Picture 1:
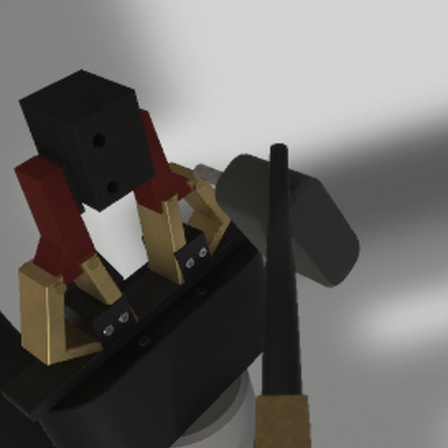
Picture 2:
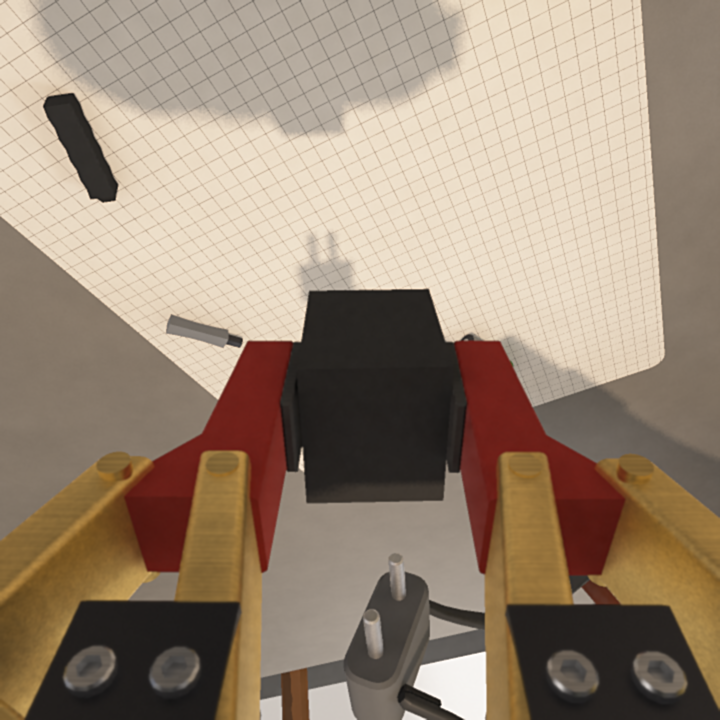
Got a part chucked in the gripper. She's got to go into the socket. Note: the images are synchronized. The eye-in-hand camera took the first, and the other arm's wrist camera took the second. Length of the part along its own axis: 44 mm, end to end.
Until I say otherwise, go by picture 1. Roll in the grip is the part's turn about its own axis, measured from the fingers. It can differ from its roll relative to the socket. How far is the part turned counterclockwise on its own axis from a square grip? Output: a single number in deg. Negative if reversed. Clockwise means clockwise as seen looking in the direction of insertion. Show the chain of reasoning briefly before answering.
Across its tip, its midline runs from (211, 195) to (219, 184)
Square in the fingers, that would run from (209, 192) to (220, 187)
So it's rolled about 29° counterclockwise
Answer: +29

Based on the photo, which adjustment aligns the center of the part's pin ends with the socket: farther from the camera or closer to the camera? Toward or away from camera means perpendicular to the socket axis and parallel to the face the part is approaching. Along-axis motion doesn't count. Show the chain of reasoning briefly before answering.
Picture 1: tip at (215, 189), socket at (106, 164)
Picture 2: tip at (384, 585), socket at (397, 452)
Let g be the gap along the axis, d the offset away from picture 1's camera, and s the offset downward in picture 1
s ≈ -7.2 mm
In picture 1 it looks 30.8 mm out along the axis: 0.67 g + 0.74 d + 0.02 s = 30.8
In picture 2 it looks -2.8 mm across the axis (right is positive): -0.59 d + 0.81 s = -2.8
Solving: g = 51.9 mm, d = -5.1 mm
Answer: Farther

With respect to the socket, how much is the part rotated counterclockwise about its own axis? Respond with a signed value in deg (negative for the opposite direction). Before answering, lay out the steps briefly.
Across its tip, its midline runs from (211, 195) to (219, 184)
Matched to the socket, that would run from (209, 193) to (220, 186)
So it's rolled about 24° counterclockwise
Answer: +24

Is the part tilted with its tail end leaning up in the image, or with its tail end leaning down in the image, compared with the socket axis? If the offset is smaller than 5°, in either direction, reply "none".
none

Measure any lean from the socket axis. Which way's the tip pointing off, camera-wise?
Away from the camera.

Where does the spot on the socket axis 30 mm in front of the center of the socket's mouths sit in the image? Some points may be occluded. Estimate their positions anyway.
(165, 192)

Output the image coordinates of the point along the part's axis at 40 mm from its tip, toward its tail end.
(315, 232)

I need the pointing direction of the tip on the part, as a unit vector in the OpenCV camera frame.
[-0.71, -0.31, 0.63]

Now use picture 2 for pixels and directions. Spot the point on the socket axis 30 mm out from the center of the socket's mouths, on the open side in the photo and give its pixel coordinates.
(395, 552)

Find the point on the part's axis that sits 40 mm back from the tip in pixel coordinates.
(392, 663)

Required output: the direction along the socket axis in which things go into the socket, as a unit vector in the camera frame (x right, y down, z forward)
[-0.01, -0.87, -0.49]

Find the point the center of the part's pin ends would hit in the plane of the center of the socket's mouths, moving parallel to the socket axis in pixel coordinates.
(385, 430)

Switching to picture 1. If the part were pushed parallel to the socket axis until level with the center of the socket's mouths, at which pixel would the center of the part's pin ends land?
(104, 139)

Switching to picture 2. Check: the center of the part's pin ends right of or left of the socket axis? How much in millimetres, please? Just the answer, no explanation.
Left, 2.7 mm

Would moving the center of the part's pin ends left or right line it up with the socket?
Right
